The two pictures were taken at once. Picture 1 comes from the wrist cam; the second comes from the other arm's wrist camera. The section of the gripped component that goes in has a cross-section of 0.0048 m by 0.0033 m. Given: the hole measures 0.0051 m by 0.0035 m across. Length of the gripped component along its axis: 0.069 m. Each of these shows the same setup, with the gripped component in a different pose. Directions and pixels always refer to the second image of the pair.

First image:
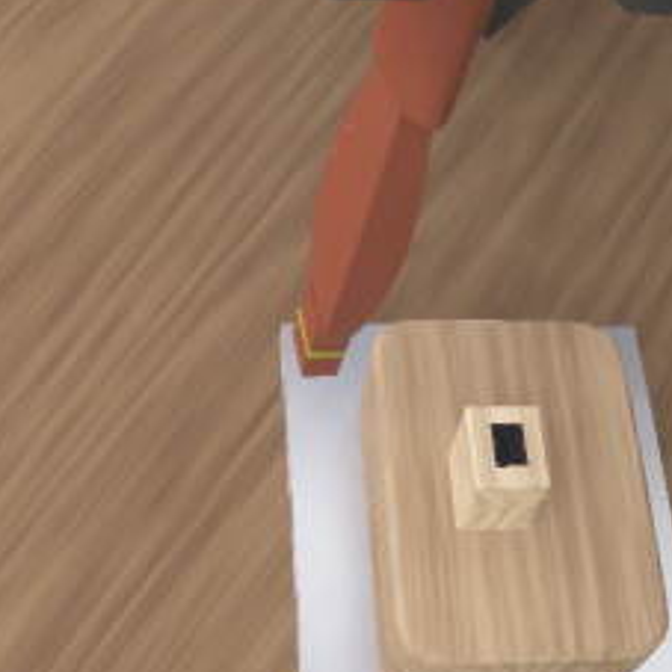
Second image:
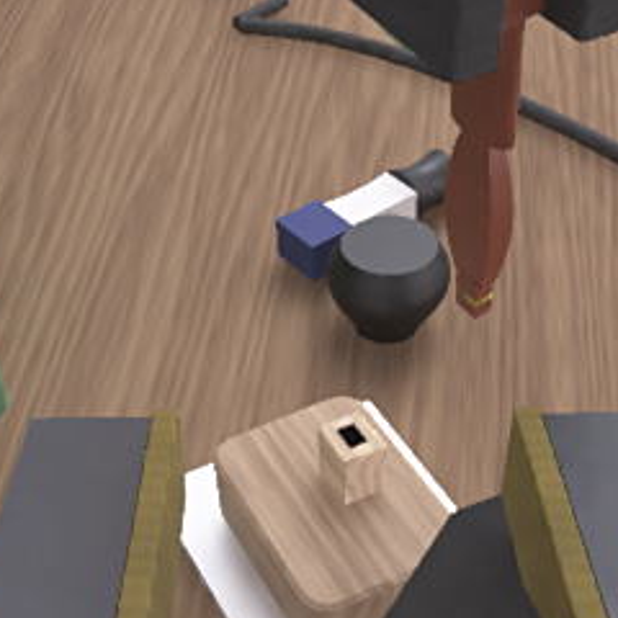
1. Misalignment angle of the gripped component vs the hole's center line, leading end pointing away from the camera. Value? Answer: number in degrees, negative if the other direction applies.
8
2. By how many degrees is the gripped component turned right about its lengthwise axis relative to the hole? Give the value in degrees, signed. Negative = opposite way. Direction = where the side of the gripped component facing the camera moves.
6
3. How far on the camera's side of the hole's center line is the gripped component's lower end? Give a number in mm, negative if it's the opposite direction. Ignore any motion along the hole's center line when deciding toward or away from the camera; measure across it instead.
-12.6
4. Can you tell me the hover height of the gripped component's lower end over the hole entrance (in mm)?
18.0 mm

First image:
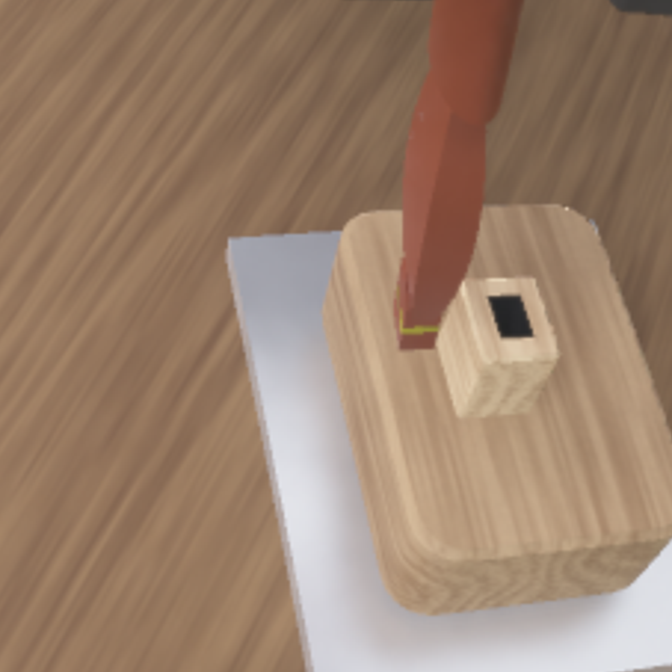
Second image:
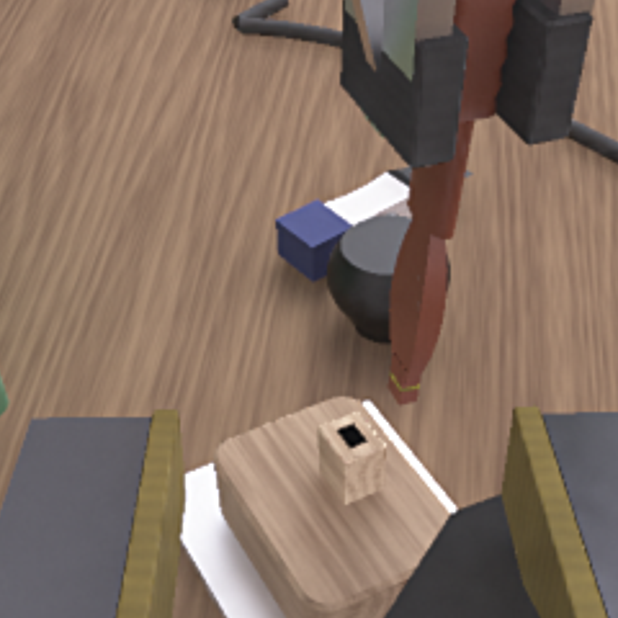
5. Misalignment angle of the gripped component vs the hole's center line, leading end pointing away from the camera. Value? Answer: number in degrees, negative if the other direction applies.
-3
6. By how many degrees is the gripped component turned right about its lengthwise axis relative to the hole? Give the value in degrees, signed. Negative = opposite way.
-7
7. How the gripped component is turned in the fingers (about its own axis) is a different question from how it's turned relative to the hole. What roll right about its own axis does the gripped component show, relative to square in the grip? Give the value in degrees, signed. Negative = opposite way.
0
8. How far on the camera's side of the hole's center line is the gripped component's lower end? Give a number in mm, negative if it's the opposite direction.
-7.6
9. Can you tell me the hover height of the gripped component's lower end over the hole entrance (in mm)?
2.3 mm

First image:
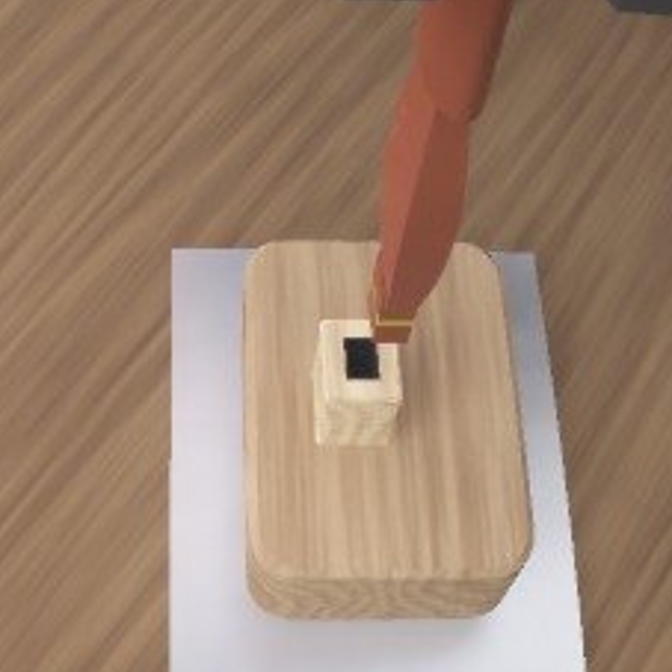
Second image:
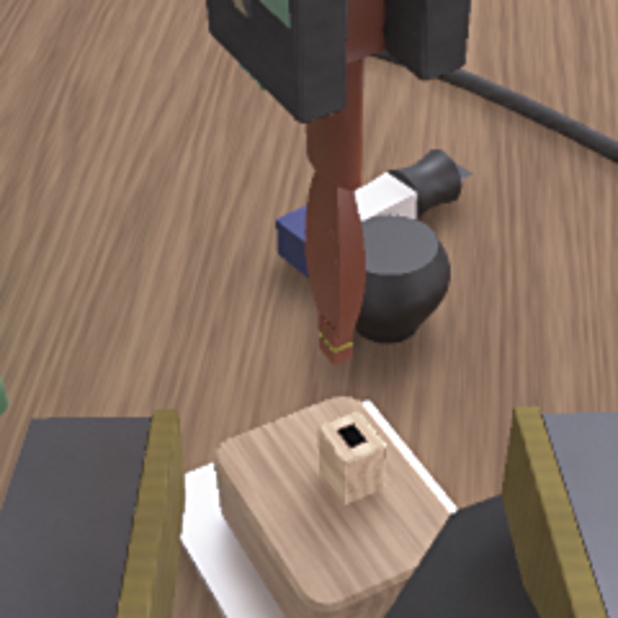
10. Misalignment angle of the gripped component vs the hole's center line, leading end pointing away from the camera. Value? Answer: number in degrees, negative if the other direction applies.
2
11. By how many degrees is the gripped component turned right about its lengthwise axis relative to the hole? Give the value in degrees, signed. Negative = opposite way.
1
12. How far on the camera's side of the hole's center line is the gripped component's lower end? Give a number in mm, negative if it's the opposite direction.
-3.7
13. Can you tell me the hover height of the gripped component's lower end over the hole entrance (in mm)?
14.8 mm

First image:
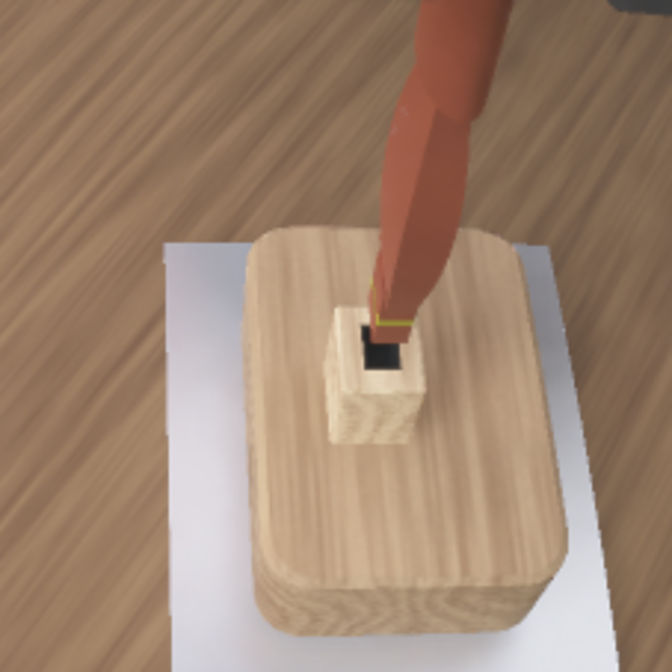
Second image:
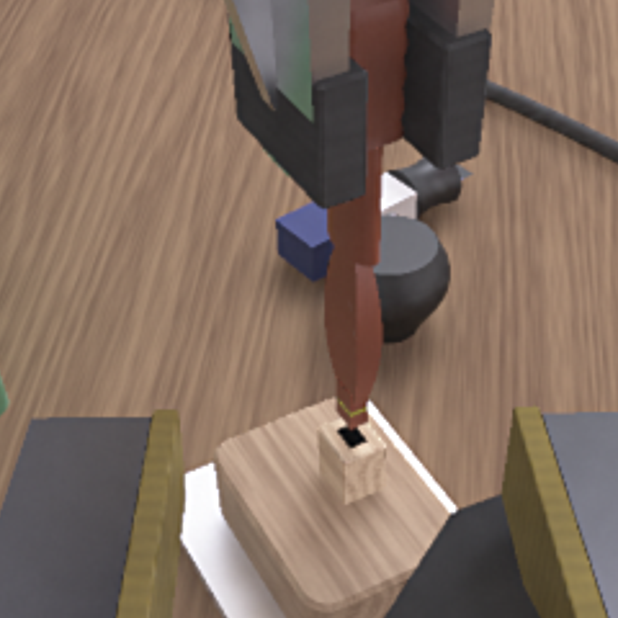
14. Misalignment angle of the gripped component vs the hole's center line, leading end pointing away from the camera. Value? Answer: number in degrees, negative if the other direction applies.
0
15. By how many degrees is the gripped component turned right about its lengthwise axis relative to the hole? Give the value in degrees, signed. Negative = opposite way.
0
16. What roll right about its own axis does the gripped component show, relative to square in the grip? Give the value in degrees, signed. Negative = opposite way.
0
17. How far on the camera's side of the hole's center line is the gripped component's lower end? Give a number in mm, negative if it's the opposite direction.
0.0
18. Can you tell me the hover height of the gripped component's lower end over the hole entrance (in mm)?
4.3 mm
